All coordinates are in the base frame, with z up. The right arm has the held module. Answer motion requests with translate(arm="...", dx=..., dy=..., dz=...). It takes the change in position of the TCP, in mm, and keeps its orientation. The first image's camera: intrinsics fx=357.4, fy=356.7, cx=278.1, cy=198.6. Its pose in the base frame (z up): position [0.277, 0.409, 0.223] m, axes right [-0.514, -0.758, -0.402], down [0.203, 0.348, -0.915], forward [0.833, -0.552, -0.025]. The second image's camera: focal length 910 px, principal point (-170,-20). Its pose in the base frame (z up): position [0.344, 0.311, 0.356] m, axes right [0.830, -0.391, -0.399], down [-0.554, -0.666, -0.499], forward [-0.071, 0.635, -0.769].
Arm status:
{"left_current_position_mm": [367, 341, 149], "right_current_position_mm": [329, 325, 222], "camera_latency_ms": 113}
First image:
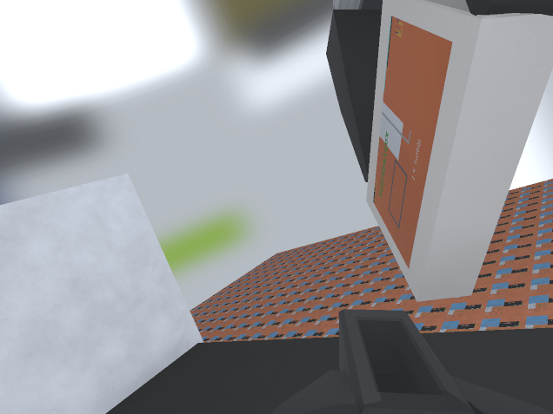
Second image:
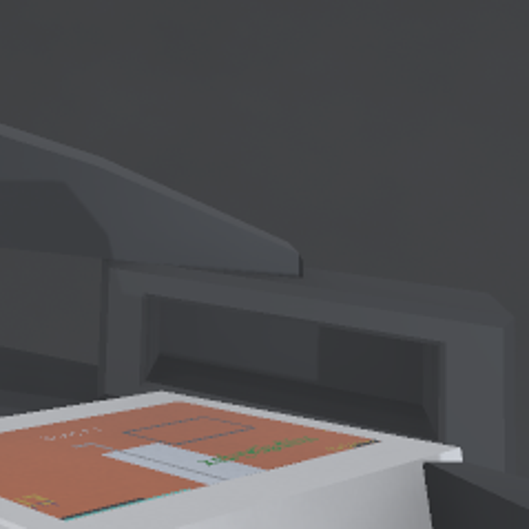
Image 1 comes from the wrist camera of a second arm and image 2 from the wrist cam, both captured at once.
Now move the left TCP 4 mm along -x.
translate(arm="left", dx=-4, dy=0, dz=0)
